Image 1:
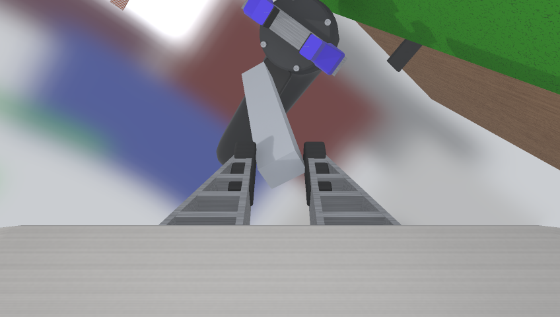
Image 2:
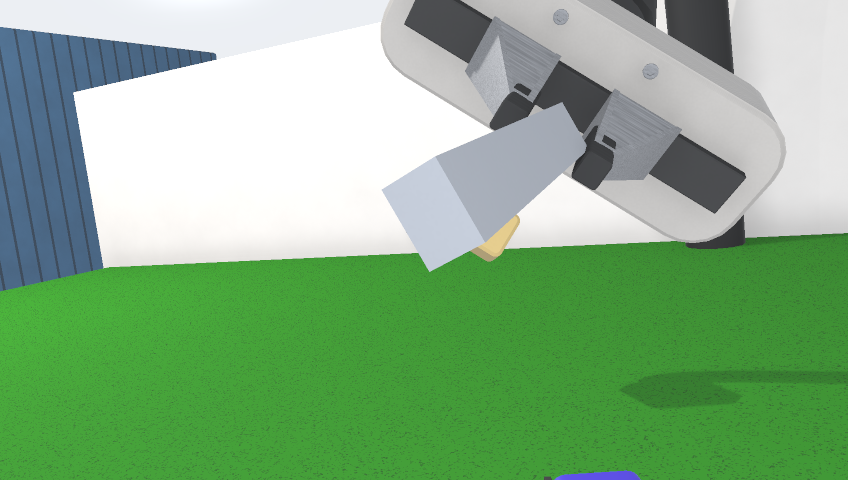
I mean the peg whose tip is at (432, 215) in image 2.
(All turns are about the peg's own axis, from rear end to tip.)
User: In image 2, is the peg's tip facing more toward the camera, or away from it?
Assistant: Toward
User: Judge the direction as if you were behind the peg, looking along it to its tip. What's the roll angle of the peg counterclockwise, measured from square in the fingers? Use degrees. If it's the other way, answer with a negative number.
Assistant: 27
